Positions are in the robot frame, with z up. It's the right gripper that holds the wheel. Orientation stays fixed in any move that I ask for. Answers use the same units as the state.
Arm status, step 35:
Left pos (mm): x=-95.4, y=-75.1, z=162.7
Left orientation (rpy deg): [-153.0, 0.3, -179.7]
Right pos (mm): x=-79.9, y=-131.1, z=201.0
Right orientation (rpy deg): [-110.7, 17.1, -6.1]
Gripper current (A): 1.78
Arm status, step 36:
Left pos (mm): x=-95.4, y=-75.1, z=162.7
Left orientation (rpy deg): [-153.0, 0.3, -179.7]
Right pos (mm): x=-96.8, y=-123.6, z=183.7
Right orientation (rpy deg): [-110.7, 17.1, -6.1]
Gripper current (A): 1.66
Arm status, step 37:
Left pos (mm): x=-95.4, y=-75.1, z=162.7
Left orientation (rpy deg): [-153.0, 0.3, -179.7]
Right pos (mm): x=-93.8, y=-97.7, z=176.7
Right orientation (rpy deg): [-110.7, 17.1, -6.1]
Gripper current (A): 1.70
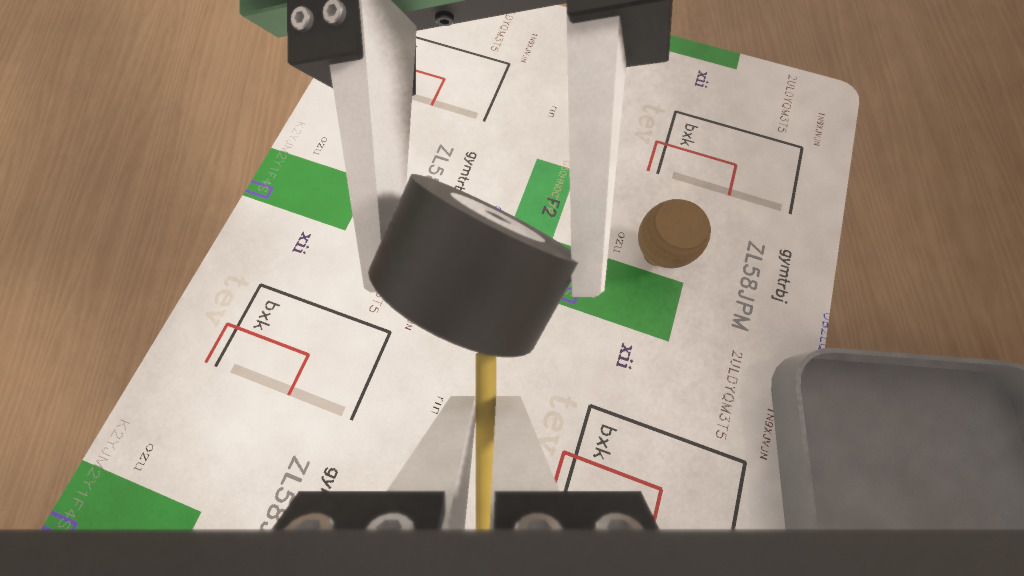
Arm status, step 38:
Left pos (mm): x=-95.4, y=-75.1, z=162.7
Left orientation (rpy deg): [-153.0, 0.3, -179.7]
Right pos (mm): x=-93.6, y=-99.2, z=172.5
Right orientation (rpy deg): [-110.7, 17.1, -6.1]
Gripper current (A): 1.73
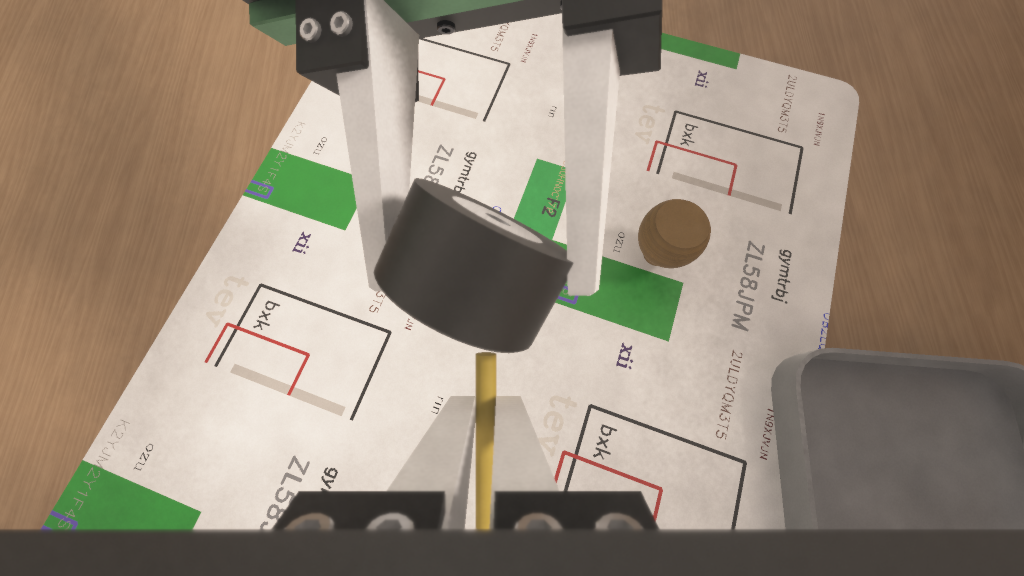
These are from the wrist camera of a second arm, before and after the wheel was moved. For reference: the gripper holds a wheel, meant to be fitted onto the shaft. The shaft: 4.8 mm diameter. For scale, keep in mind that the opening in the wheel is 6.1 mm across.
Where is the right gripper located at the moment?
x=-93.6, y=-99.2, z=172.5

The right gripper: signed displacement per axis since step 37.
x=0.2, y=-1.5, z=-4.2

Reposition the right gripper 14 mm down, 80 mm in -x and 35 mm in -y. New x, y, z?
x=-173.6, y=-134.2, z=158.5
